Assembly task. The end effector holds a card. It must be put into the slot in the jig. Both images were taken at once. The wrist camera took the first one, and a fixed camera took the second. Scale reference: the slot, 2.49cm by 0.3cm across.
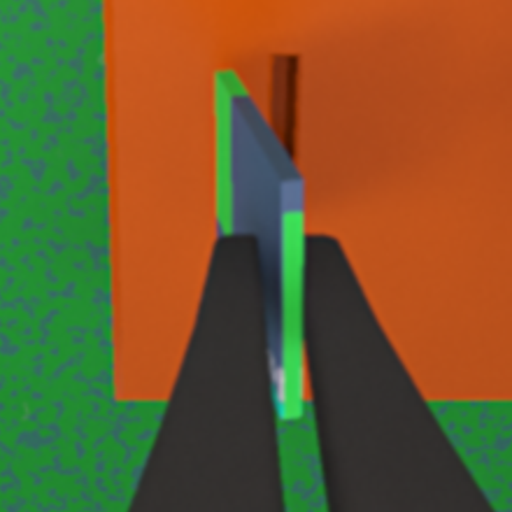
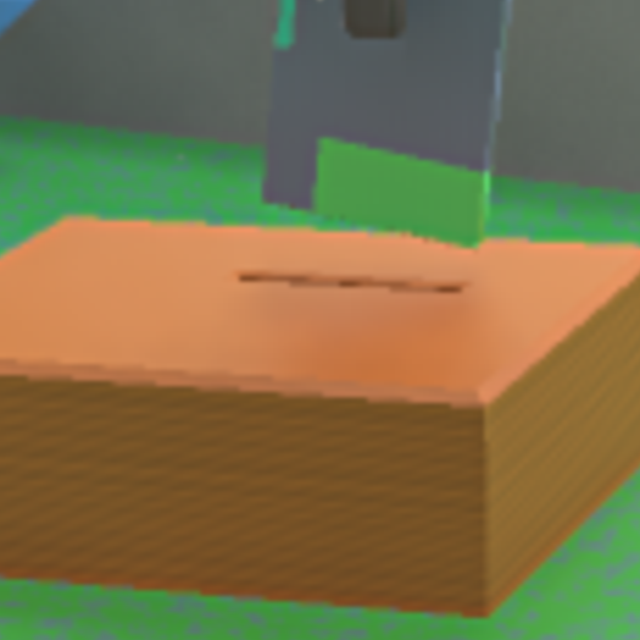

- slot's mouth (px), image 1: (282, 147)
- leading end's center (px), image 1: (224, 165)
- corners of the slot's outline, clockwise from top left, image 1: (273, 57), (298, 57), (291, 230), (267, 230)
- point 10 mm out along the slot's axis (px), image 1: (289, 194)
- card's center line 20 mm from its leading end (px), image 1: (262, 243)
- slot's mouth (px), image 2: (346, 280)
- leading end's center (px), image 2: (371, 222)
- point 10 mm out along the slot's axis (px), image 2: (344, 187)
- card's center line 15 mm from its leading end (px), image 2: (384, 92)
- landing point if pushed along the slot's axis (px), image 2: (372, 264)
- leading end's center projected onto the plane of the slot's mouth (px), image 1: (223, 145)
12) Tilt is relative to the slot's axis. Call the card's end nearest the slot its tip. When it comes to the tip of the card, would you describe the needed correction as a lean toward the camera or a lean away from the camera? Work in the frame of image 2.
Toward
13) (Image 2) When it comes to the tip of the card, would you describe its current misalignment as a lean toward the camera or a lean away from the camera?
Away
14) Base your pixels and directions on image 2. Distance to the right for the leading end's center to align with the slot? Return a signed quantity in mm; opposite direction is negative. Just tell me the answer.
-3
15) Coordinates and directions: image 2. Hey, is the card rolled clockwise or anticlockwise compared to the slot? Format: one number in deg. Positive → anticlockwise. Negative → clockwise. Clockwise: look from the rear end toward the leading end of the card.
0
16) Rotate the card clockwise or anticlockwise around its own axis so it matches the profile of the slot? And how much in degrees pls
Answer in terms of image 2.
0 degrees
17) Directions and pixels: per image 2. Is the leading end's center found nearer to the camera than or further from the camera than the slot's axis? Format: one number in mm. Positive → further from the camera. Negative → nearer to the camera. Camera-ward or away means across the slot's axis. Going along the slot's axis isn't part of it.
7
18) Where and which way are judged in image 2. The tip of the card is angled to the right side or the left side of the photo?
It is angled to the left side.
